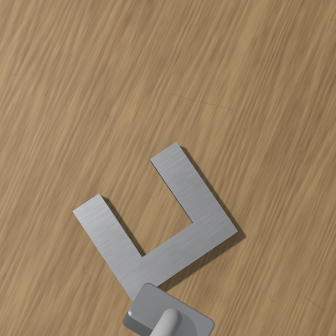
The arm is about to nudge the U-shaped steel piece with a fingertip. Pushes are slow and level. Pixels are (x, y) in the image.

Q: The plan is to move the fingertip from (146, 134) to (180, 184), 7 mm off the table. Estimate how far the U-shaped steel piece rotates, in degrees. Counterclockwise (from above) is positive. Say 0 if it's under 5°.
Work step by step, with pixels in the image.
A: In the image, it goes mostly down.
The center of mass is at (160, 228).
The push's line passes right of the center of mass.
Pushing down, right of the center of mass, turns it clockwise.
Answer: -21
